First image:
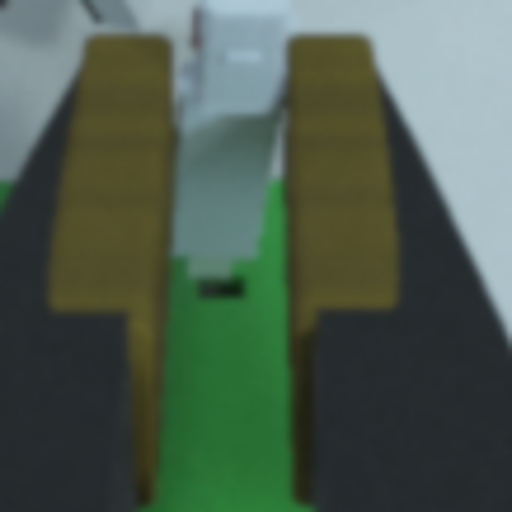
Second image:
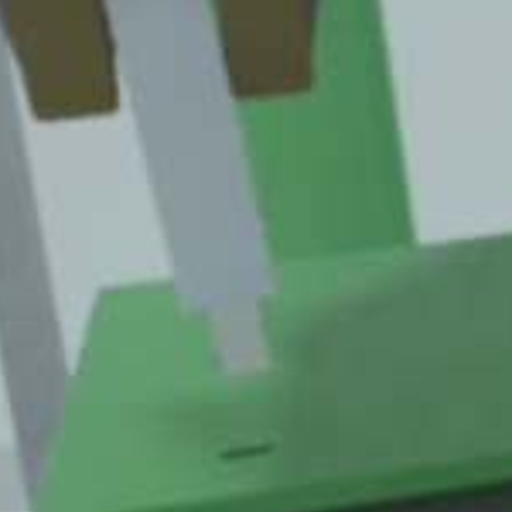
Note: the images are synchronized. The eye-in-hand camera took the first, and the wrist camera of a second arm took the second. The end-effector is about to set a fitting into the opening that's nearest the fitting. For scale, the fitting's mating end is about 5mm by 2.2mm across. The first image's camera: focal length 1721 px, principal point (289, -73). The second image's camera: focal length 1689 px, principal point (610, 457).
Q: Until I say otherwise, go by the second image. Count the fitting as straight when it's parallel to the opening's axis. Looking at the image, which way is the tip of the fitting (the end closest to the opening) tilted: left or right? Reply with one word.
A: right
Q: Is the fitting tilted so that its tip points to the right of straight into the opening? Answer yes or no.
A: yes
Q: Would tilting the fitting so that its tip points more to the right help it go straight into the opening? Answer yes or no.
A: no
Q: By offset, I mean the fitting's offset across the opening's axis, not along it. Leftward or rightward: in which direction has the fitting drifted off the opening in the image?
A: Rightward
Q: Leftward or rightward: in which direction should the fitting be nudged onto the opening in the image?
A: Leftward
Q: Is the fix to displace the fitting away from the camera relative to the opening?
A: No
